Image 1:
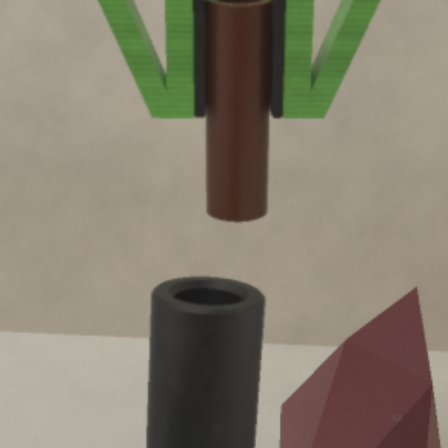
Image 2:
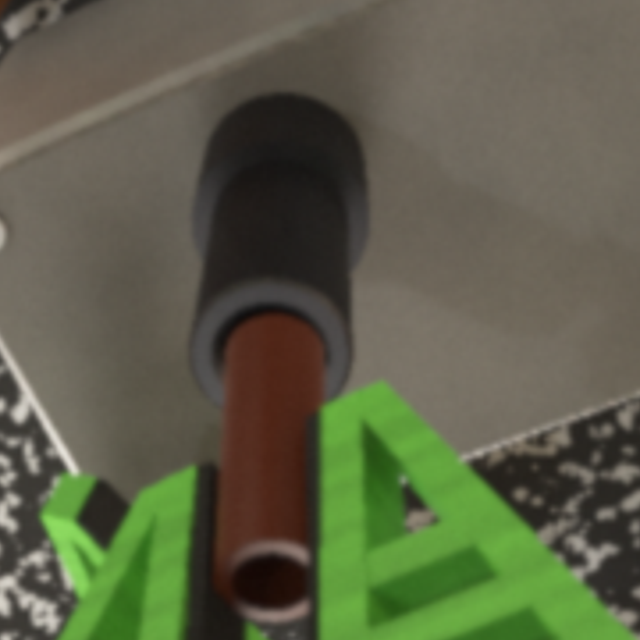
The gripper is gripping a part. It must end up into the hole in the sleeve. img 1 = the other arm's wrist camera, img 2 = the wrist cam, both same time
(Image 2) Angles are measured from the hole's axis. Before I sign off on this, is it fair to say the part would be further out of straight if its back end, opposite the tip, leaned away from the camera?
Yes
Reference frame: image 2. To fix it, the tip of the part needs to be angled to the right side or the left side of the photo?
It needs to be angled to the right side.
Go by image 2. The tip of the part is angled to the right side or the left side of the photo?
It is angled to the left side.
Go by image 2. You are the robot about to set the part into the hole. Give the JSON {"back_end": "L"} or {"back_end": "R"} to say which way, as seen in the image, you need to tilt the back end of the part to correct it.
{"back_end": "L"}
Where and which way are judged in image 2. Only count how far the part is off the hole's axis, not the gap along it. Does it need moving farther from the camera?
Yes.
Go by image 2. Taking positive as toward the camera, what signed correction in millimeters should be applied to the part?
-4.6 mm
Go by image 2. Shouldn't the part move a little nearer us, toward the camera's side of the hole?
No
